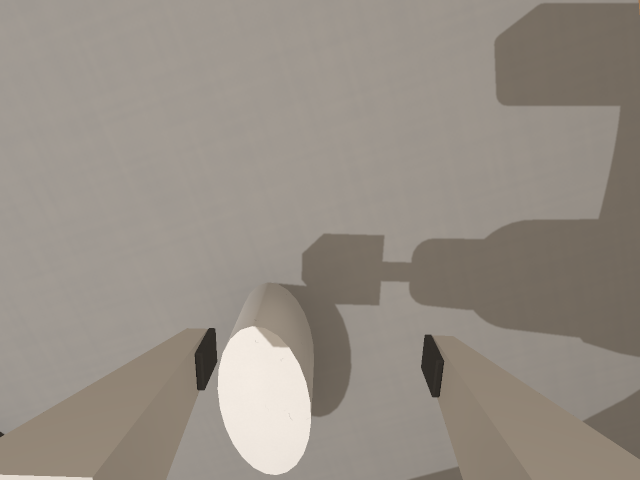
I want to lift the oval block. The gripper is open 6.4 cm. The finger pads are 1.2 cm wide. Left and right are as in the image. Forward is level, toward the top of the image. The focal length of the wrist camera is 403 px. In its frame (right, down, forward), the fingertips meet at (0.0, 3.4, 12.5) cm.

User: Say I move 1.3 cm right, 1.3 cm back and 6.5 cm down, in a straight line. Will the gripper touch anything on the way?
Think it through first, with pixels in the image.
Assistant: Path of the gripper's tip: (319, 347) to (349, 296)
Height above the table: 7.4 cm to 0.8 cm
After 3.1 cm, a finger hits the oval block at (249, 329).
Answer: Yes

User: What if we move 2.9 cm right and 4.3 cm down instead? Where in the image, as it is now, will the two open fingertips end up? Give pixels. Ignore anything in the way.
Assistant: (312, 289) and (468, 293)

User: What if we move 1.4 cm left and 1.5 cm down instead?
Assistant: (187, 321) and (372, 326)

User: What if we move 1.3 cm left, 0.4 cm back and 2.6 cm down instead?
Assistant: (199, 317) and (370, 322)

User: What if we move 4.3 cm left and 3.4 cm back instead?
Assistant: (98, 432) and (288, 437)

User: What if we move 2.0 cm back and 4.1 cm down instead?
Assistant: (245, 334) and (396, 338)

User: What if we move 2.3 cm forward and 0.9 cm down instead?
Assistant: (219, 265) and (420, 271)

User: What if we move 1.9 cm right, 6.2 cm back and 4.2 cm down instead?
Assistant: (292, 415) and (433, 419)
